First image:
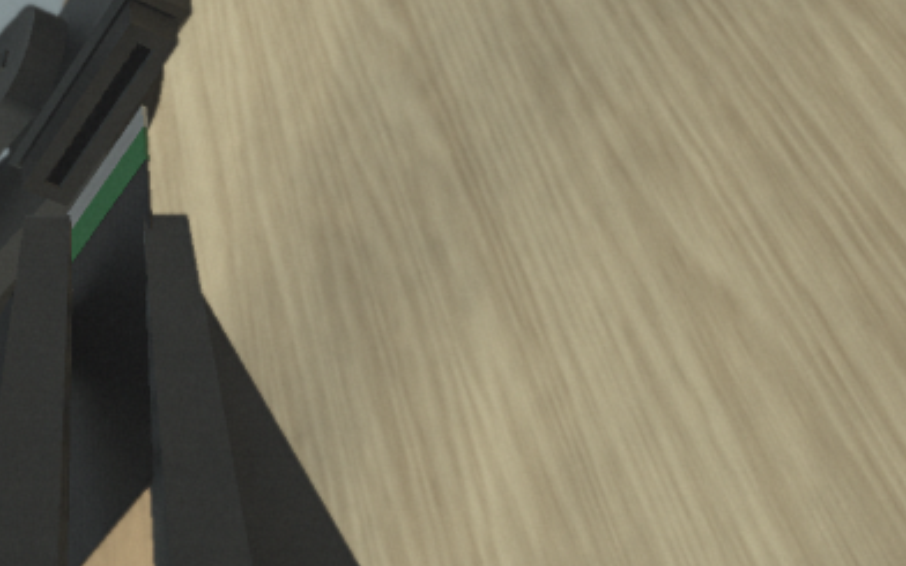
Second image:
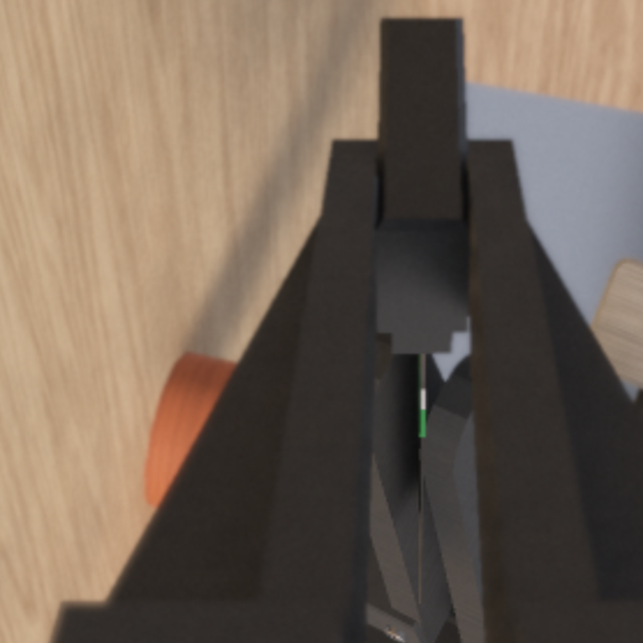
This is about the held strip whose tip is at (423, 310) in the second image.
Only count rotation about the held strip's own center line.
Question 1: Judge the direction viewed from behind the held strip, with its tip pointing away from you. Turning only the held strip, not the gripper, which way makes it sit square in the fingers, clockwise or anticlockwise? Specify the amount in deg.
Anticlockwise, 29°
